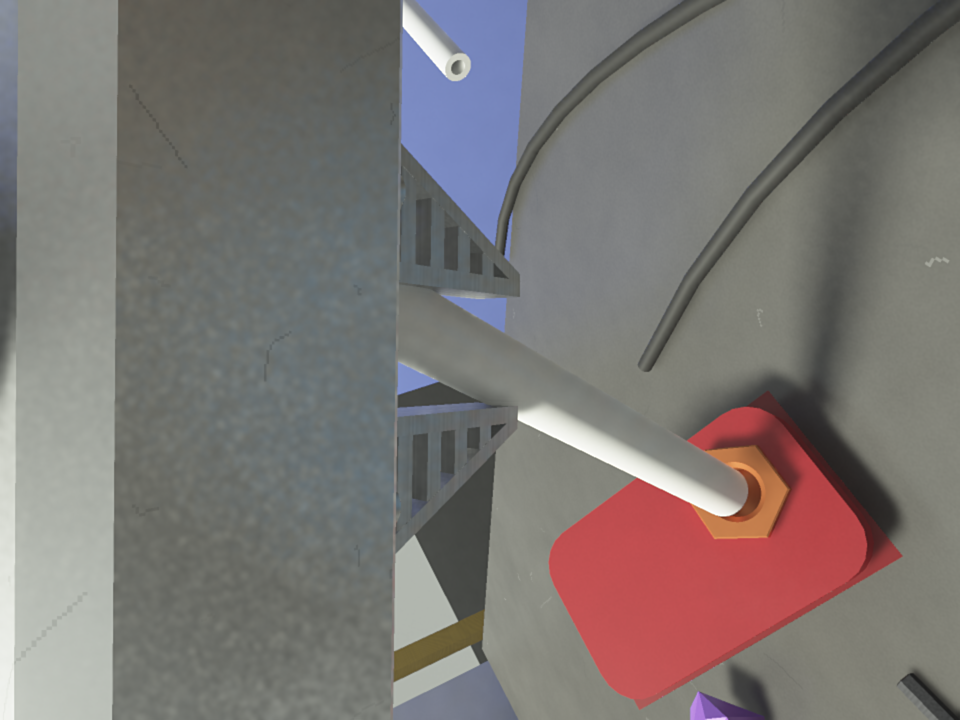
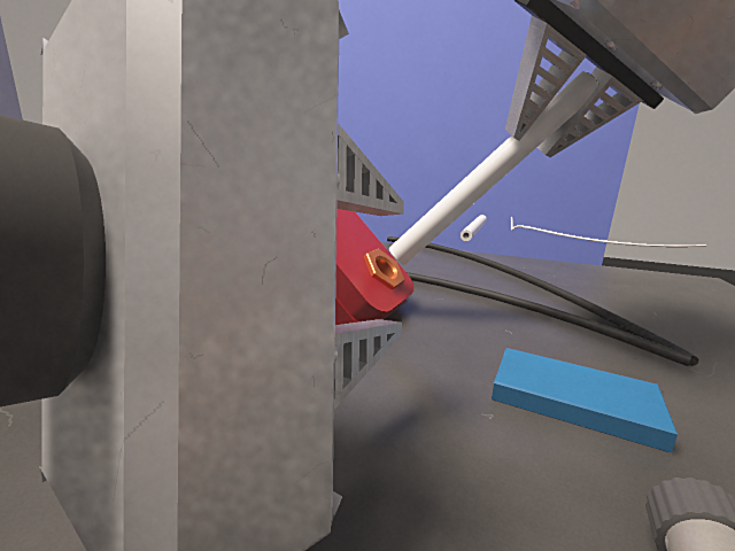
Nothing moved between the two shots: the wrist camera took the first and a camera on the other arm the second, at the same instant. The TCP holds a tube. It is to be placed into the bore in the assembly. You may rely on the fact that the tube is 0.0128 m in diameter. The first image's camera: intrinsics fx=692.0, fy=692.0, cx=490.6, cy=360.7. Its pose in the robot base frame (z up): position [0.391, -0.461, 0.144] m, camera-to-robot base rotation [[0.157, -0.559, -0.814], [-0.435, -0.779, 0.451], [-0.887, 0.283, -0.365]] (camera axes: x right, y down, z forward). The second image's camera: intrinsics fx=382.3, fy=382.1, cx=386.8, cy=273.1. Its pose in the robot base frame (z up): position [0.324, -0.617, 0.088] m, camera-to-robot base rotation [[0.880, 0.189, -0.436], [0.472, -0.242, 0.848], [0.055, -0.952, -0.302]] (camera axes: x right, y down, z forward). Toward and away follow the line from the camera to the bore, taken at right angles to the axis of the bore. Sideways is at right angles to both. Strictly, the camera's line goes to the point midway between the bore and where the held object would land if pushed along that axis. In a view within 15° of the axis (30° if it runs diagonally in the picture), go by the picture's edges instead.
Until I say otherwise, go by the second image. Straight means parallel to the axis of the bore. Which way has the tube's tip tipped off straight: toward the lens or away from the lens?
Toward the lens, by 16°.
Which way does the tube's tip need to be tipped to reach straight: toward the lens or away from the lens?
Away from the lens, by 16°.
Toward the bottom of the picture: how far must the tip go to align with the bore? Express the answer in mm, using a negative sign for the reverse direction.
0
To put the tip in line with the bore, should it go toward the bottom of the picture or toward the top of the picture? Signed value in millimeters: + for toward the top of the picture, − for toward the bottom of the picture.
0
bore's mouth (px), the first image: [734, 491]
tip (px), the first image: [724, 491]
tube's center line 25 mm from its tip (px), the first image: [675, 465]
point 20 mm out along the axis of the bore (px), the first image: [711, 490]
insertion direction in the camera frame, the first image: [0.57, 0.18, 0.80]
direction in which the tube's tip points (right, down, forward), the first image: [0.68, 0.37, 0.64]
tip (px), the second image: [397, 256]
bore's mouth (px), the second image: [386, 266]
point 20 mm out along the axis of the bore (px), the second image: [409, 244]
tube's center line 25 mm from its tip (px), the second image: [430, 225]
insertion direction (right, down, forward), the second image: [-0.63, 0.60, 0.49]
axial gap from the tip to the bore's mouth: 9 mm
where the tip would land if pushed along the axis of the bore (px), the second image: [386, 266]
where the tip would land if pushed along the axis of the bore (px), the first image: [734, 492]
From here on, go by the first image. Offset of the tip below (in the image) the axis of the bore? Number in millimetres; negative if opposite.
0
